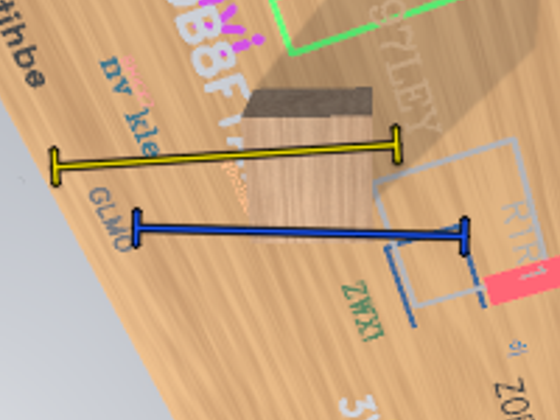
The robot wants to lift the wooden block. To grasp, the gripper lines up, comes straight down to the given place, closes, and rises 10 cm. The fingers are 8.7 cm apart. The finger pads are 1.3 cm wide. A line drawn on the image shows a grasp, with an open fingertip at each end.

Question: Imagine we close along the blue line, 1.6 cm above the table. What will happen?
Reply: It's held firmly, and lifts cleanly.
